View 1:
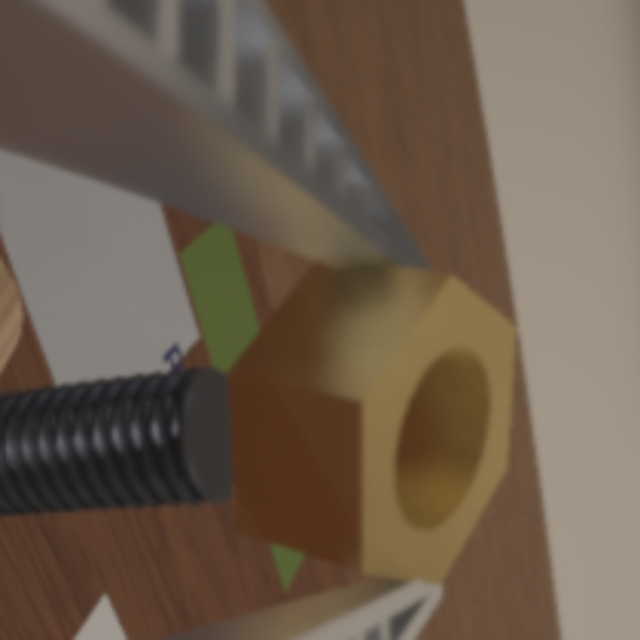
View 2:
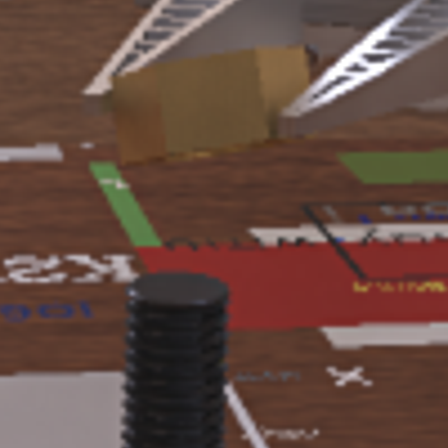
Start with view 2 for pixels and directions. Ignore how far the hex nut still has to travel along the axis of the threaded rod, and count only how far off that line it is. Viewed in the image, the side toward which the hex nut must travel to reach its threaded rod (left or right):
Left
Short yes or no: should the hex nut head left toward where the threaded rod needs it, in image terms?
Yes
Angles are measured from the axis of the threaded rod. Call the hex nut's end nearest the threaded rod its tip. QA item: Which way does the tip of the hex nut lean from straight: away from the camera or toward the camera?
The tip leans 17.1° toward the camera.
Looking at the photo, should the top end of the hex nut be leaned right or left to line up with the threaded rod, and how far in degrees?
Right, 10.2°
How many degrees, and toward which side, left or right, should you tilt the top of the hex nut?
10.2 degrees, right
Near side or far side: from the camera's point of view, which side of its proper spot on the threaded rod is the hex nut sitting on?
Far side
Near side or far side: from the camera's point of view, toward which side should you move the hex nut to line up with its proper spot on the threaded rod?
Near side
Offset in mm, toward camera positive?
-15.1 mm
